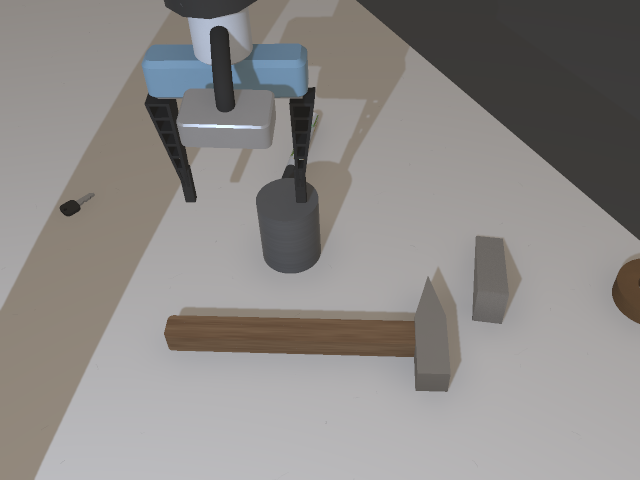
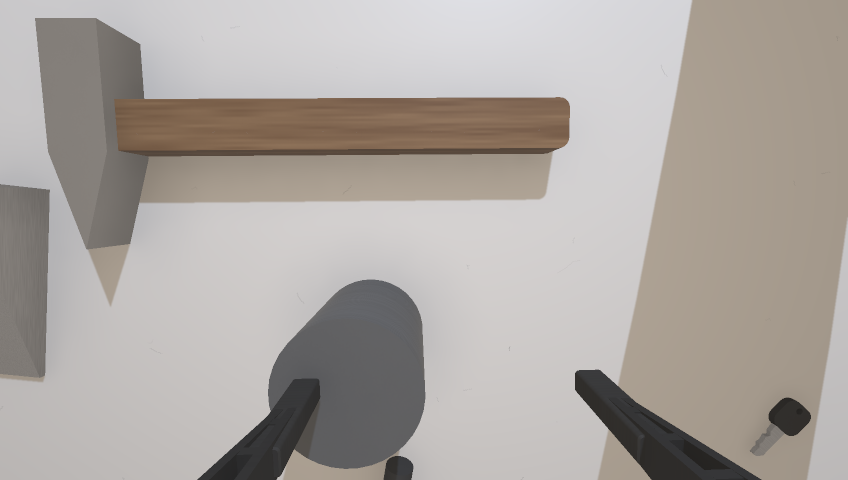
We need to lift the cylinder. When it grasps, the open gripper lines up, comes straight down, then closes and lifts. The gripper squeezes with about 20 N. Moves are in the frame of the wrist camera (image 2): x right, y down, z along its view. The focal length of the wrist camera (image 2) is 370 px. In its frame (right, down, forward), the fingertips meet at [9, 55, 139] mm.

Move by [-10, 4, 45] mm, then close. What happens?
A finger hits the cylinder on the way in.
